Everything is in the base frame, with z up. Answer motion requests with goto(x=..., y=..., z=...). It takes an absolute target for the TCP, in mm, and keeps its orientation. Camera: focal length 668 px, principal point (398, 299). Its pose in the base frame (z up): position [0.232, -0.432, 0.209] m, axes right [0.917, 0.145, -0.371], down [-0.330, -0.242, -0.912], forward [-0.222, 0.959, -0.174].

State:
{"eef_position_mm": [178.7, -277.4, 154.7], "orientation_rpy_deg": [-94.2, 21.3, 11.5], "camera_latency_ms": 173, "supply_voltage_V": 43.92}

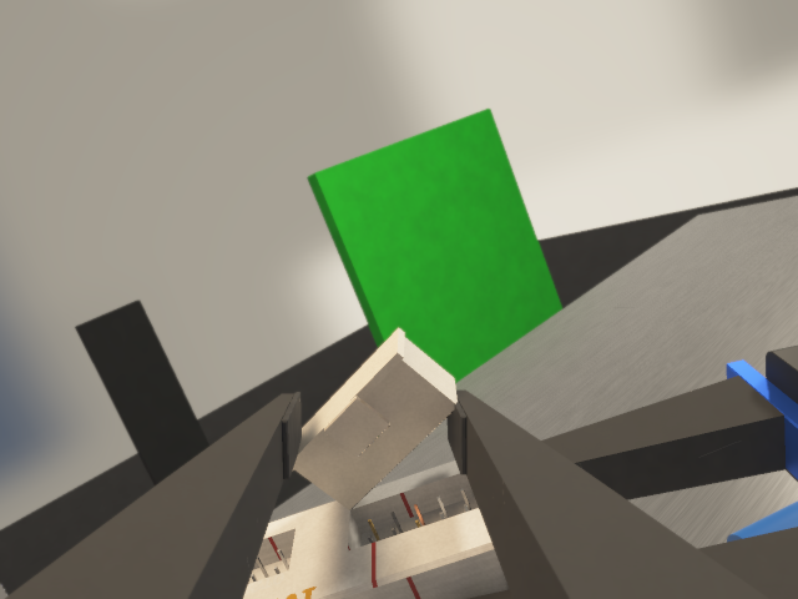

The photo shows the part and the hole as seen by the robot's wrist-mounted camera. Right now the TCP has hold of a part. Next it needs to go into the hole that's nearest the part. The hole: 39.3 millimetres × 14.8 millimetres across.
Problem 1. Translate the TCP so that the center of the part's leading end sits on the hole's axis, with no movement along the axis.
goto(x=181.5, y=-288.4, z=152.9)
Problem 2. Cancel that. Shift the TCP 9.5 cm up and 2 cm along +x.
goto(x=198.7, y=-277.4, z=249.7)
